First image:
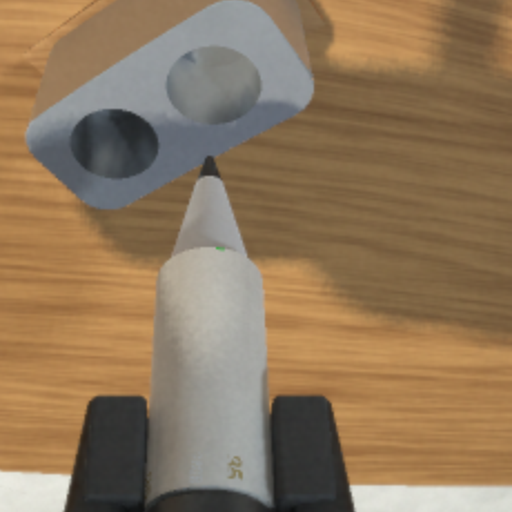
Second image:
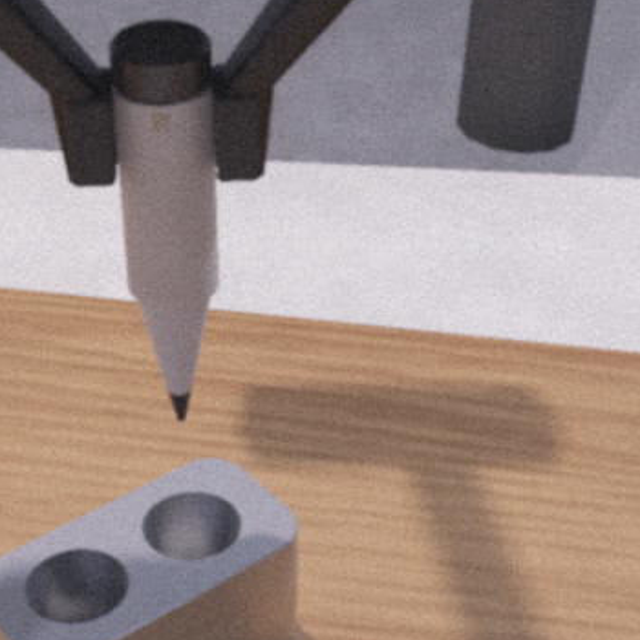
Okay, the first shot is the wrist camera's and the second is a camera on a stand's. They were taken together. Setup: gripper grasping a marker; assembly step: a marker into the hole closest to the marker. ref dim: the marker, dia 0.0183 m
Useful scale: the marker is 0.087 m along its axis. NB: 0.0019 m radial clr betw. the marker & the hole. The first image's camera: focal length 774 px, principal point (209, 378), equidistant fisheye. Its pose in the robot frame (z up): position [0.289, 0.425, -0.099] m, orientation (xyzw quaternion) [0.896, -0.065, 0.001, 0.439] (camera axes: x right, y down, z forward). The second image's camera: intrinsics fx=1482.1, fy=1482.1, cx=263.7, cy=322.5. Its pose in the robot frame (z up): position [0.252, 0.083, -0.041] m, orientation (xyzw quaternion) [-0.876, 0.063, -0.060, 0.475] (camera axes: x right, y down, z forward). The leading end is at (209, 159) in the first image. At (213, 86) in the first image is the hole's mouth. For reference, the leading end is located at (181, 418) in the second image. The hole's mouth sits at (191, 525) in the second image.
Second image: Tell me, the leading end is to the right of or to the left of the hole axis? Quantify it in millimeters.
Left, 1.0 mm

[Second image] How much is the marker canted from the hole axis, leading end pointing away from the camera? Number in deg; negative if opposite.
0

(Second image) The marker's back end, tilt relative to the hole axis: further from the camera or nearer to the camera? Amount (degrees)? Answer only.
0°

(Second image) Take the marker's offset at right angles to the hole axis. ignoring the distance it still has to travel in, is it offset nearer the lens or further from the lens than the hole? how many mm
further from the lens, 1.1 mm

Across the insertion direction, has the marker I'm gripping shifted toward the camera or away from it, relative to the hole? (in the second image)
It has shifted away from the camera.
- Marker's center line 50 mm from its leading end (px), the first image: (209, 355)
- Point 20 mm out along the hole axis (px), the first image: (214, 136)
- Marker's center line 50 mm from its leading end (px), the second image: (169, 216)
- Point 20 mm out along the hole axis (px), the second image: (188, 456)
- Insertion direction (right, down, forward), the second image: [0.01, 0.82, 0.58]
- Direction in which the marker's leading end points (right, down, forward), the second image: [0.01, 0.81, 0.58]
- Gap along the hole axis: 29.3 mm
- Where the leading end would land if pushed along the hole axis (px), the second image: (187, 521)
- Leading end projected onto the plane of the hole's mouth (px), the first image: (209, 82)

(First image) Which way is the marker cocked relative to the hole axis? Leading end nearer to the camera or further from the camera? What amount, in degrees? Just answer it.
0°

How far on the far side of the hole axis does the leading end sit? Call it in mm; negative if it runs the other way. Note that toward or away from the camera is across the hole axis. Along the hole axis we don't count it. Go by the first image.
-1.1

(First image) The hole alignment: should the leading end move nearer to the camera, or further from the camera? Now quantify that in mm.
Further, 1.1 mm
